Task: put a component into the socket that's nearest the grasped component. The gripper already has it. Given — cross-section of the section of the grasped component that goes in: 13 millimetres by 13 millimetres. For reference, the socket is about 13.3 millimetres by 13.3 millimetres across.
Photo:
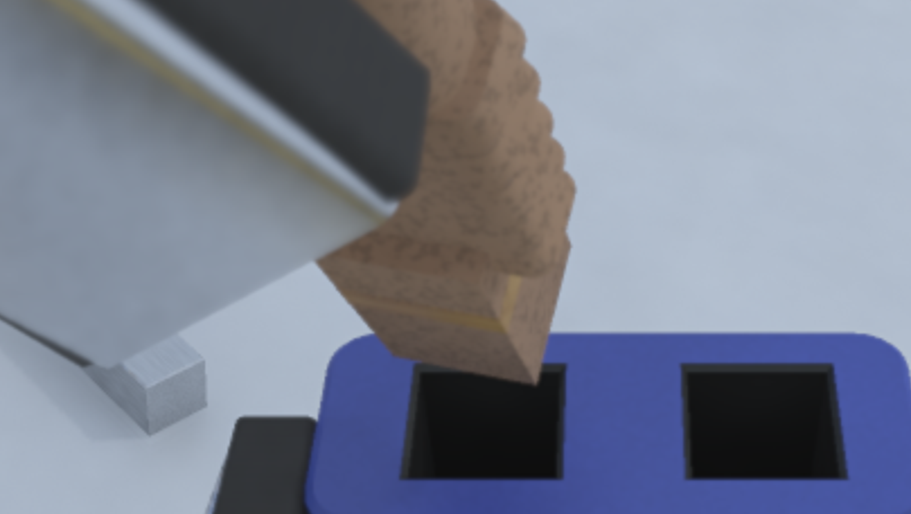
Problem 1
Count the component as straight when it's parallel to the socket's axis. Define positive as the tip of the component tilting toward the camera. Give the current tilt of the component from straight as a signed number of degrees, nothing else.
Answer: -26
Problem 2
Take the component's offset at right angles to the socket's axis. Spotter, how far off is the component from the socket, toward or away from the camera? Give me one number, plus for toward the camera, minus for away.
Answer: -4.1 mm
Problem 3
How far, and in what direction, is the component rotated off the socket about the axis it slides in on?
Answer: 15 degrees clockwise
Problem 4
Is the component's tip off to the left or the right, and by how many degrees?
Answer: The right, 10°
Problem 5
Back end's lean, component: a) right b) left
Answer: b
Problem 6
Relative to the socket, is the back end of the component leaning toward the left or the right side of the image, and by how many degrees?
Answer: Toward the left side, 10 degrees
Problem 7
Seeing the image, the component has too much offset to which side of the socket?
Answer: The right
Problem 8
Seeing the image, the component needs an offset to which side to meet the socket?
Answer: The left
